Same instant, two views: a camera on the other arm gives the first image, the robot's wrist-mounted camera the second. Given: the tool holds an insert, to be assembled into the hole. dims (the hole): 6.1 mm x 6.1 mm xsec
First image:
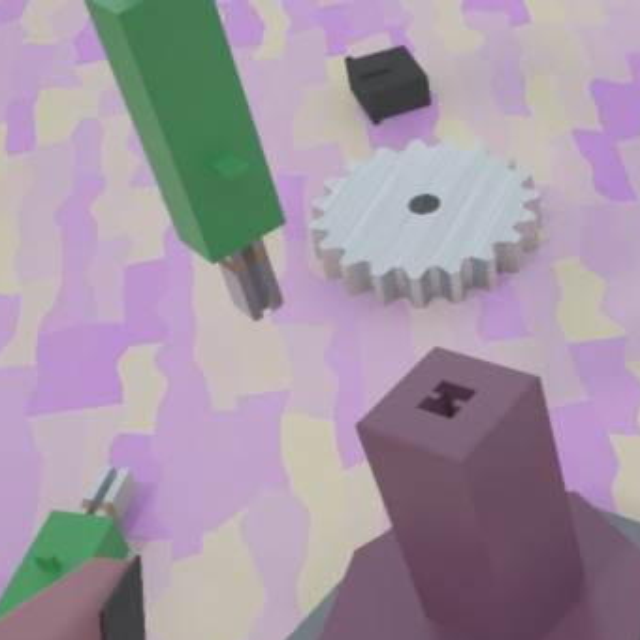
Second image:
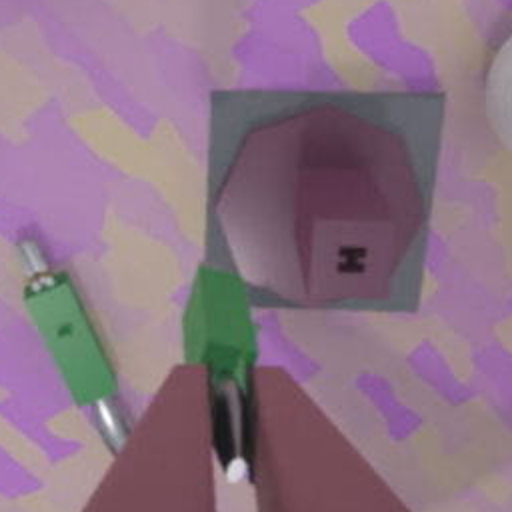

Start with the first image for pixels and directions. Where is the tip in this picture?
(260, 308)
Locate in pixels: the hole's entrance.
(446, 398)
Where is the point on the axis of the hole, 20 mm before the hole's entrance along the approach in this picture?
(410, 277)
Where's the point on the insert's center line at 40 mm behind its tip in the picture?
(166, 48)
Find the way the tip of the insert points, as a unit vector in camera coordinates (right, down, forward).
[0.15, 0.70, 0.70]
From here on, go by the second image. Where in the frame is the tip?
(208, 272)
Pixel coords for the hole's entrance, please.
(352, 260)
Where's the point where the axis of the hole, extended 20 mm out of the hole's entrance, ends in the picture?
(364, 295)
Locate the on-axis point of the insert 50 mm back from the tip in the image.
(223, 383)
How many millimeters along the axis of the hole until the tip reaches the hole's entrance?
7.8 mm
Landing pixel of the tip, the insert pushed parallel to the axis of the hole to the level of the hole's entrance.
(208, 259)
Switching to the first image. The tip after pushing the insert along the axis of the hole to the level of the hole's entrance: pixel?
(277, 350)
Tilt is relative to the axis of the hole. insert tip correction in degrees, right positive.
2.0
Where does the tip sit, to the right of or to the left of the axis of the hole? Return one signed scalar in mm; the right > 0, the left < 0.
-20.2
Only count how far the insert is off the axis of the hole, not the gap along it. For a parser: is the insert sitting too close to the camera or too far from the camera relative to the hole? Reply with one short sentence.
It is too far from the camera.
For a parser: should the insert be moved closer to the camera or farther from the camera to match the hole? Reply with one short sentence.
It should be moved closer to the camera.
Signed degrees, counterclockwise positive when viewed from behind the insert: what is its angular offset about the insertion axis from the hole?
-14.5
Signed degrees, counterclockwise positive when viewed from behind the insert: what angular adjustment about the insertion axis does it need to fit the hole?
+14.5
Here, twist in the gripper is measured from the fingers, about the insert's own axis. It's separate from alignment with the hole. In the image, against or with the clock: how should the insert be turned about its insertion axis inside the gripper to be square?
against the clock
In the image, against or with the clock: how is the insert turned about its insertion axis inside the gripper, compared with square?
with the clock
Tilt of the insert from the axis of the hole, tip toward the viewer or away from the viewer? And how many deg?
away, 2.5°
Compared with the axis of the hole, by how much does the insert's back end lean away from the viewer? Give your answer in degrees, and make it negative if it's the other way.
-2.5
